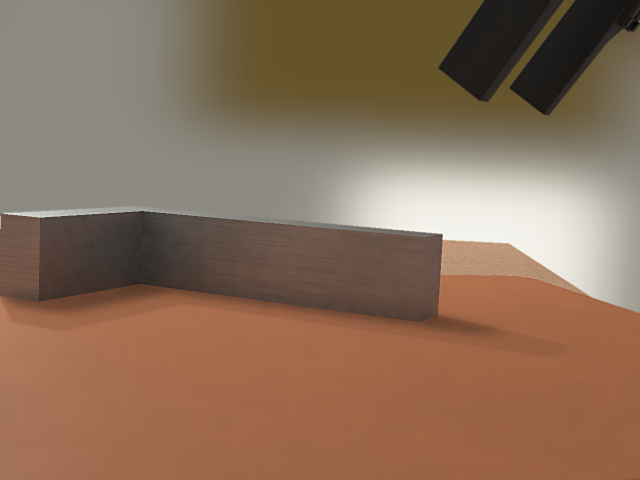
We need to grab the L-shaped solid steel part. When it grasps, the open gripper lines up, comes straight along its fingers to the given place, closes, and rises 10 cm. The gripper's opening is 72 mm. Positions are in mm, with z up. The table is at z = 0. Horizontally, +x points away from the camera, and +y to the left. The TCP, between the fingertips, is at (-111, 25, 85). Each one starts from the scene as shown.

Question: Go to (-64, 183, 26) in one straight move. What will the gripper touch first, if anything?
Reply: The L-shaped solid steel part

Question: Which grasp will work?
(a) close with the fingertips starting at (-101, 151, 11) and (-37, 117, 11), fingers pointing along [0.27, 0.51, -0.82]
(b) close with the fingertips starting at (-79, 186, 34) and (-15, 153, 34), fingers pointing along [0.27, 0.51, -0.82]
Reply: (a)

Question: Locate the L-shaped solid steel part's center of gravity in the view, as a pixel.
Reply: (208, 255)
